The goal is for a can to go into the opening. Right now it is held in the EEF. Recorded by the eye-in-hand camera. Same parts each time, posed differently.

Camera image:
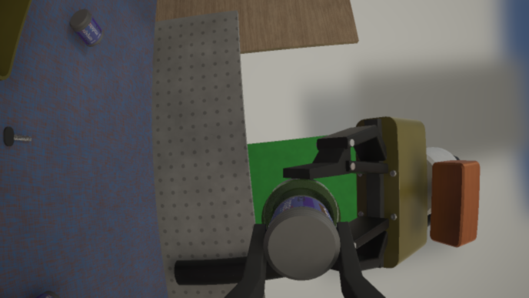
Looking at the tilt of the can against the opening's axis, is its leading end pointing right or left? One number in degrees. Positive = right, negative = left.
0
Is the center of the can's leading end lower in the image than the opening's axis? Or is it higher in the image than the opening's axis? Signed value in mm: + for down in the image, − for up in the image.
0.0
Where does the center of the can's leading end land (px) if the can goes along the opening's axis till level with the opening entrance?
(301, 219)
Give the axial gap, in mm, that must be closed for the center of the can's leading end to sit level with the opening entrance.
Can't tell exactly from nearly end-on: roughly 0 to 12 mm. A look from the side would help.

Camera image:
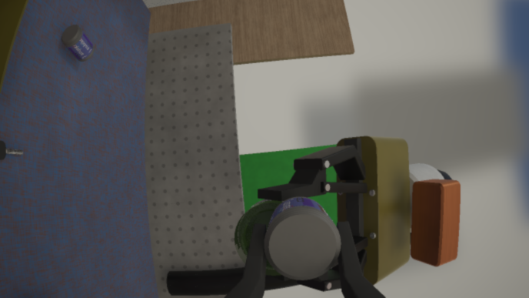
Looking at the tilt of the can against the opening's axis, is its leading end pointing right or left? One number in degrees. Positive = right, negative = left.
-1
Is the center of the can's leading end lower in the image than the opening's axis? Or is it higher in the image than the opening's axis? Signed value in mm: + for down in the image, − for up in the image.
-11.4
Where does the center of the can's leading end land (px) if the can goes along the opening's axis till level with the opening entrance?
(299, 220)
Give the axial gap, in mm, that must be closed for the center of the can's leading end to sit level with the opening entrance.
Can't tell exactly from nearly end-on: roughly 0 to 15 mm. A look from the side would help.

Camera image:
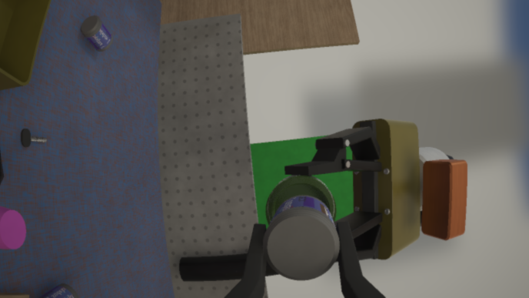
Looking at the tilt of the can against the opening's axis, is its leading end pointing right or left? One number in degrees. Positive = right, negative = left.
1
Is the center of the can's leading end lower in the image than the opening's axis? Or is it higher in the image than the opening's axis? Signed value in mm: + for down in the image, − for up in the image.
0.4
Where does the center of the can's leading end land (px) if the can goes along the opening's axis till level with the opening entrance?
(302, 212)
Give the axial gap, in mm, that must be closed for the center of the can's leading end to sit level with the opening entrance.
Can't tell exactly from nearly end-on: roughly 13 to 34 mm. A look from the side would help.
